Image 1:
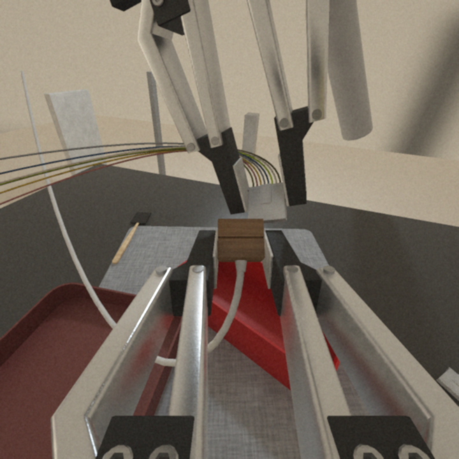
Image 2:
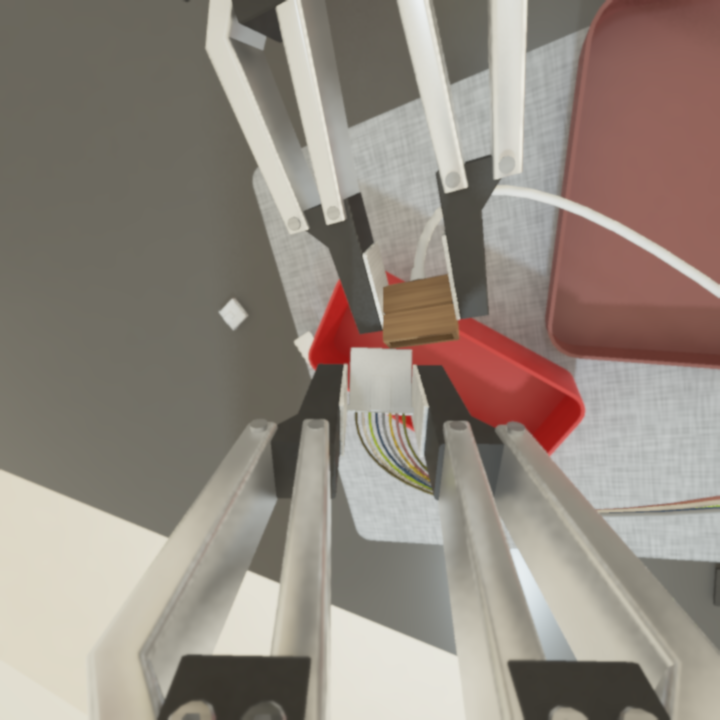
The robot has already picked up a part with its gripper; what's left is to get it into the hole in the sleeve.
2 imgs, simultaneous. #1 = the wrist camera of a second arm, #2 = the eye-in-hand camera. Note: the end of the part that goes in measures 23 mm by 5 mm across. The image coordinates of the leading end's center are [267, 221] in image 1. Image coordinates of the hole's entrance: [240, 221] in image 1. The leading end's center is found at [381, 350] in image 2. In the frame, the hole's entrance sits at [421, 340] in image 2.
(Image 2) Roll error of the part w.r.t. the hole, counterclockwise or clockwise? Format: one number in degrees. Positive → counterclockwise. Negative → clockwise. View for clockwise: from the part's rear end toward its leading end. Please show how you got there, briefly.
Across its leading end, its midline runs from [351, 349] to [411, 351]
Matched to the hole, that would run from [353, 352] to [410, 348]
So it's rolled about 22° clockwise
So: -22
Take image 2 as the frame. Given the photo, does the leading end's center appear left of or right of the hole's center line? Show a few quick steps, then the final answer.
Leading end at [381, 350], hole at [421, 340]
Gap along the axis ≈ 0.6 mm
Pushed straight in, it lands at [381, 349]
Its miss has a component of 40.1 px left
Scale that way ≈ 2.67 px/mm
Offset = 40.1 / 2.67 = 15.0 mm
So: Left
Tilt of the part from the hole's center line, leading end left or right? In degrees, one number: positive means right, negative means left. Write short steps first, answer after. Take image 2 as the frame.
Leading end at [381, 350]
20 mm back along its center line: [380, 401]
If it were straight, that would be at [381, 401]
The difference has a component of 1.7 px left
At about 2.7 px/mm, that's 1.7 / 2.7 = 0.6 mm
Its rear end leans asin(0.6 / 20) = 2° that way, so its leading end points right
So: 2
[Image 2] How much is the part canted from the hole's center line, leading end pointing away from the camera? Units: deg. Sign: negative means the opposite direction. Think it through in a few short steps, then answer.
If it were straight, the part would be seen about 69° from end-on
It's seen about 72° from end-on
Its rear end leans 72 - 69 = 3° farther from the camera, so its leading end points closer to the camera
So: -3
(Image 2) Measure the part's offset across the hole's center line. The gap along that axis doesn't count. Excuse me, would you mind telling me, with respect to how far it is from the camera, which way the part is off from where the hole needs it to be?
Too far from the camera
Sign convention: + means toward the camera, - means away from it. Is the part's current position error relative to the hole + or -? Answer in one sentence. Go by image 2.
The error is -.
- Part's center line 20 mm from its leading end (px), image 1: [266, 192]
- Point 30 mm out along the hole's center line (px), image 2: [424, 422]
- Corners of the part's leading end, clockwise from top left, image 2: [351, 347], [411, 349], [410, 353], [351, 351]
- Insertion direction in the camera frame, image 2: [0.01, -0.94, 0.34]
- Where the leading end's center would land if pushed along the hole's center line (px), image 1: [267, 222]
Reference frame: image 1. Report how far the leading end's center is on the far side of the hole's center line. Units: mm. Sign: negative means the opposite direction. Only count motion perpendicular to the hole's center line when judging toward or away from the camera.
4.9
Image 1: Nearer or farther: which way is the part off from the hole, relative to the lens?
Farther
